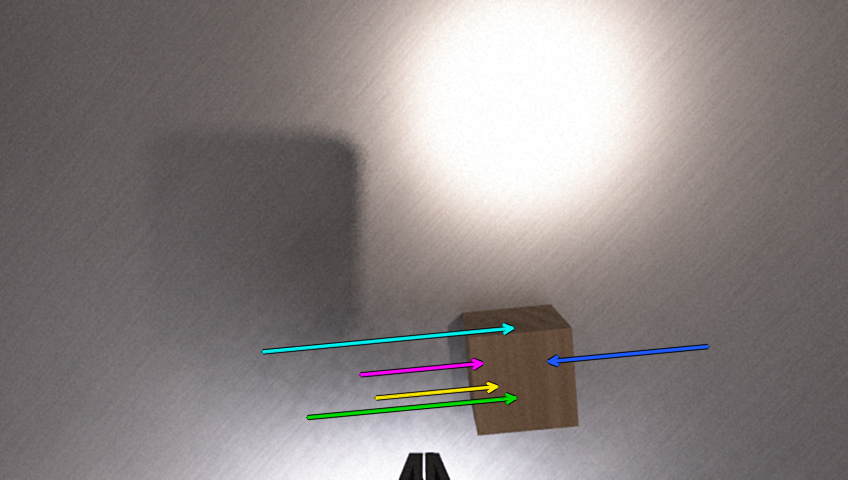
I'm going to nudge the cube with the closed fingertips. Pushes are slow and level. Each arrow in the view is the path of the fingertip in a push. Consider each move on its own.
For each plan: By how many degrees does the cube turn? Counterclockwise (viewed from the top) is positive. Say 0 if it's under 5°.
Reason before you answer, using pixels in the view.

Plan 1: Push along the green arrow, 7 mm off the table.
Center of mass: (516, 365)
Path: (308, 417) to (514, 398)
Looking along the push, its line passes 9 mm right of the center of mass.
Pushing on the right turns it counterclockwise.
Answer: 46

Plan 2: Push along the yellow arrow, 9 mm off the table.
Center of mass: (516, 365)
Path: (376, 397) to (496, 386)
Looking along the push, its line passes 5 mm right of the center of mass.
Pushing on the right turns it counterclockwise.
Answer: 22
